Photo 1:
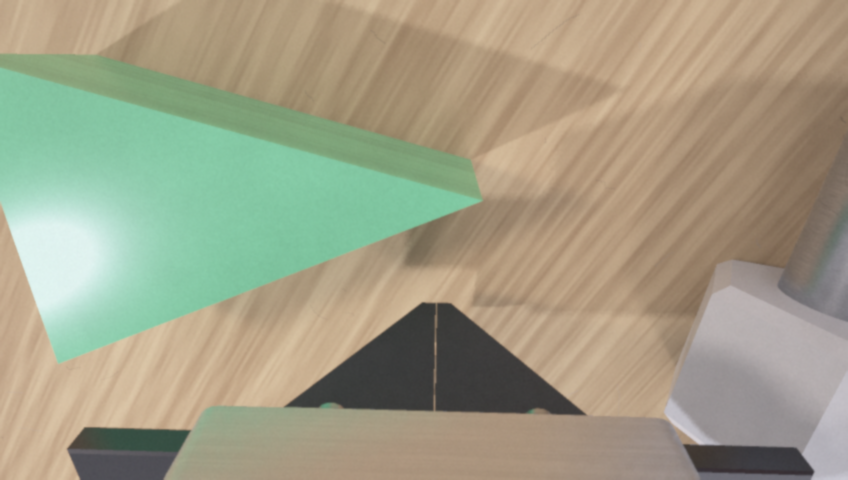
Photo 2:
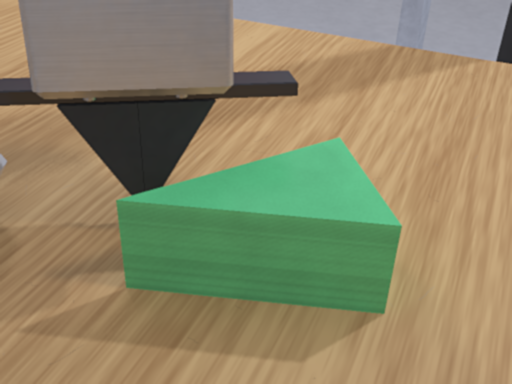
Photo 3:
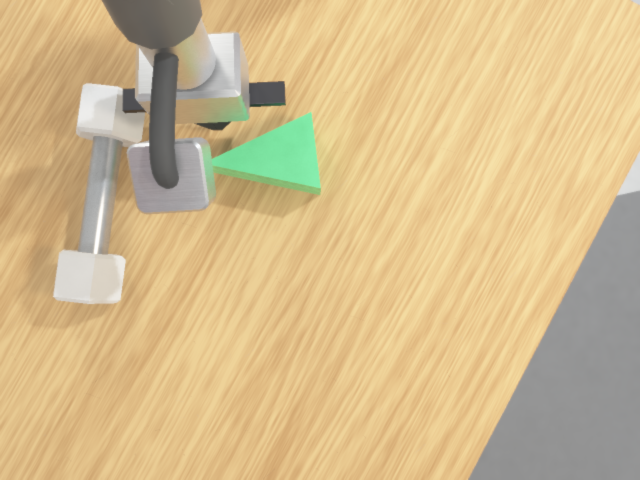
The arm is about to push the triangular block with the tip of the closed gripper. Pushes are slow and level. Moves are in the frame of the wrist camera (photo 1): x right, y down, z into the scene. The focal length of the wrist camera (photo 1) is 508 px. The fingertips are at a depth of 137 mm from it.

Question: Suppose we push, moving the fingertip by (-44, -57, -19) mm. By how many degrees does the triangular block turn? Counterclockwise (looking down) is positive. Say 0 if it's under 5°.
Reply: 50
